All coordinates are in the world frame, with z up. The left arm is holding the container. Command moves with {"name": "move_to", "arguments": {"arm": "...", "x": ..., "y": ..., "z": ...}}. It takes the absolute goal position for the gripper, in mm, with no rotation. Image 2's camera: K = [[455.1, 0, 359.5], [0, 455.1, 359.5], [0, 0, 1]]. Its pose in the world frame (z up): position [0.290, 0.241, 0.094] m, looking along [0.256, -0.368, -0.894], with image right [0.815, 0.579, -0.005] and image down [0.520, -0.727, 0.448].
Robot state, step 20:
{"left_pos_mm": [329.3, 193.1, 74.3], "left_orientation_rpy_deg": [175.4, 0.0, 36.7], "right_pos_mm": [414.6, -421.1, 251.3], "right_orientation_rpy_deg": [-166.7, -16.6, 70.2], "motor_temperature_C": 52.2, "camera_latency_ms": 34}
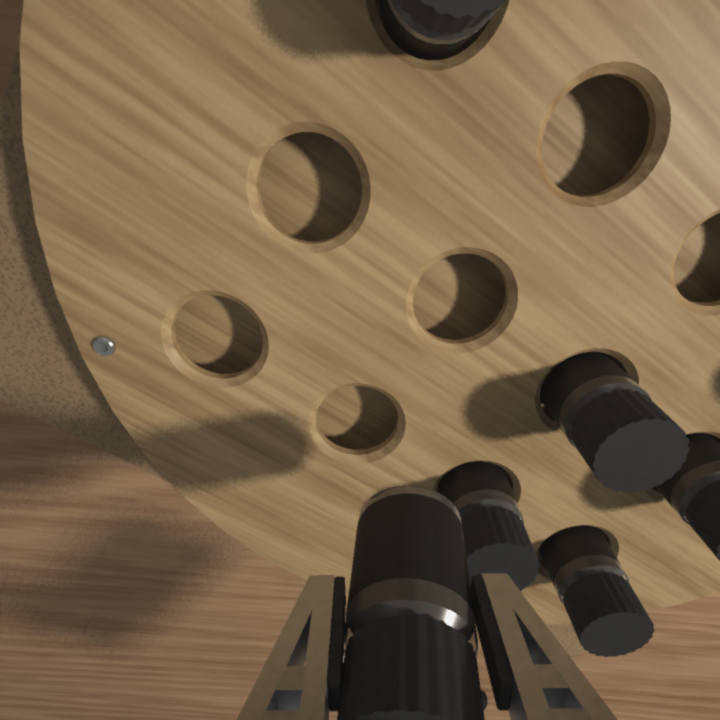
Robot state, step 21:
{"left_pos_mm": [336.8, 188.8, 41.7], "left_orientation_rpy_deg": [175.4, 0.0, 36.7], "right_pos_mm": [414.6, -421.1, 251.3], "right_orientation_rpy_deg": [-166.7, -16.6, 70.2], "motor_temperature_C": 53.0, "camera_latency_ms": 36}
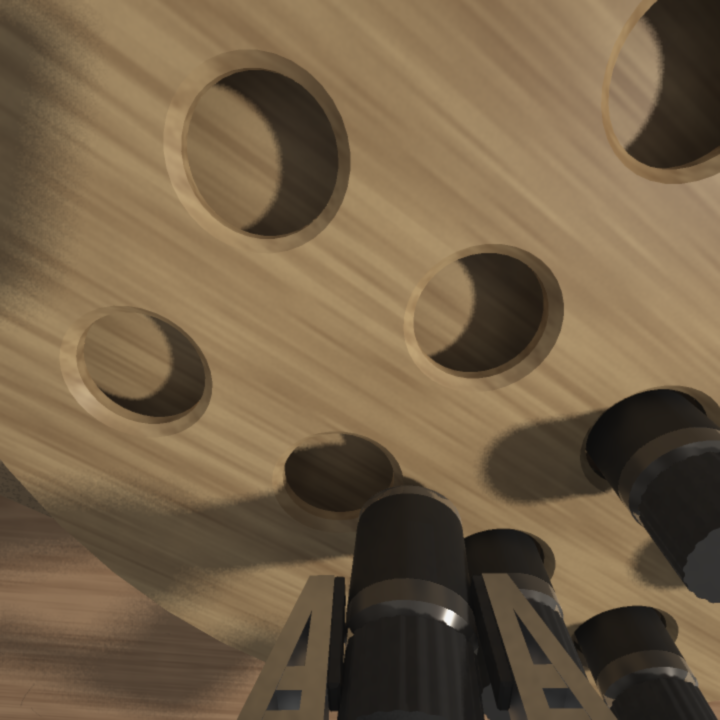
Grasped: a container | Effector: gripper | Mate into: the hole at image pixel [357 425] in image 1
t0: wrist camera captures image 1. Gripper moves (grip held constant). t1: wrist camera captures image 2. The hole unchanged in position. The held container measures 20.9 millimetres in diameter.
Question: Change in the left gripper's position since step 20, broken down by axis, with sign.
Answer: [7.5, -4.3, -32.6]

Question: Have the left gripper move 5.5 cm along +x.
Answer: {"name": "move_to", "arguments": {"arm": "left", "x": 391.8, "y": 188.8, "z": 41.7}}
